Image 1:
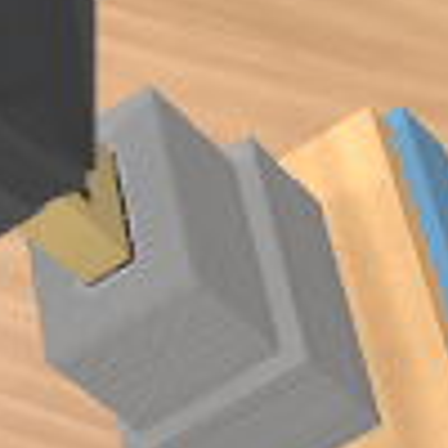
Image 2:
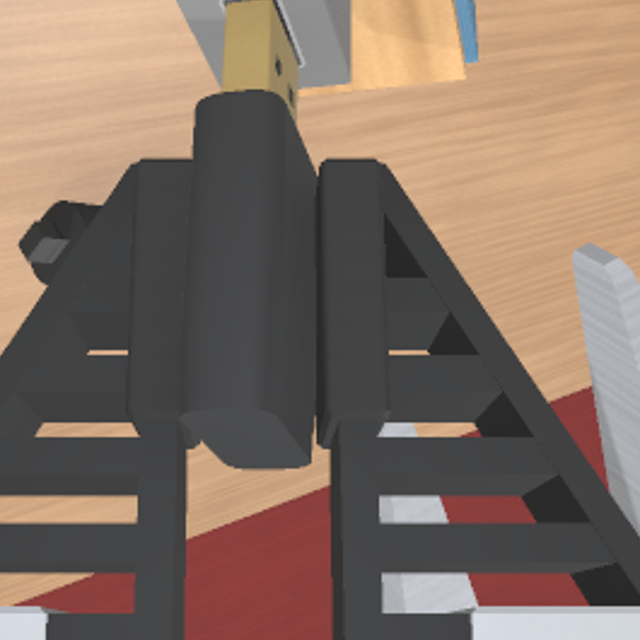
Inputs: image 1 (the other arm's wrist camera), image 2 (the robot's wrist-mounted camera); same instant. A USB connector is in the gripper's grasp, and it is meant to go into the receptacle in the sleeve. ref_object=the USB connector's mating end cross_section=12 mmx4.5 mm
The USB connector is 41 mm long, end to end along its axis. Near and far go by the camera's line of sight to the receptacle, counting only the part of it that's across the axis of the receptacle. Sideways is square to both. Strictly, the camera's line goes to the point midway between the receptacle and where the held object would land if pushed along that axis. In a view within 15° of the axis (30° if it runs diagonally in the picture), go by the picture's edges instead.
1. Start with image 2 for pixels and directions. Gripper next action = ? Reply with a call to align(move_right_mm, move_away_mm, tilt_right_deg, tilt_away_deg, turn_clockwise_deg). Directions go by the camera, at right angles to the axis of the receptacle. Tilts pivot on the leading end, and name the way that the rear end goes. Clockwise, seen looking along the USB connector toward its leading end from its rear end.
align(0.0, 0.0, 0, 0, 0)
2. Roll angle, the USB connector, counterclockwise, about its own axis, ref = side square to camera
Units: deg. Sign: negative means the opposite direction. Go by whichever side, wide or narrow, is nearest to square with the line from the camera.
15
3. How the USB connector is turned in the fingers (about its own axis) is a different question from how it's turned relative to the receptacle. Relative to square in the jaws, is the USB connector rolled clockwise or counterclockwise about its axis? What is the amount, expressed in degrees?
Counterclockwise, 14°
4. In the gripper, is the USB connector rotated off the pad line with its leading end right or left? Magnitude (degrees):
Right, 2°
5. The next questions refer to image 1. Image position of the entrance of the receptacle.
[99, 218]
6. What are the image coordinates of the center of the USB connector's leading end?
[98, 217]
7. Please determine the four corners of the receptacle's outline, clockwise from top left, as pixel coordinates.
[63, 177], [114, 146], [137, 261], [83, 292]
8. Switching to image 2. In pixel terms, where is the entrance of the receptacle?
[263, 33]
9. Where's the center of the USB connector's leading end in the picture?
[263, 34]
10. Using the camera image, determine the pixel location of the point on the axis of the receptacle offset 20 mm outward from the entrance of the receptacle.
[257, 215]
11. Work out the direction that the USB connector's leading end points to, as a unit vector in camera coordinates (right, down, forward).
[0.03, -0.88, 0.47]
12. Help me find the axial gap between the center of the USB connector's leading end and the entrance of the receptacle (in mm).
0.2 mm
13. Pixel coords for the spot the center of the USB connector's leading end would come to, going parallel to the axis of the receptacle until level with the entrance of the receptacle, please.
[263, 33]
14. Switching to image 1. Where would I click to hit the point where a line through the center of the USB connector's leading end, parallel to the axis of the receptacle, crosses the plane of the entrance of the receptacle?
[99, 217]
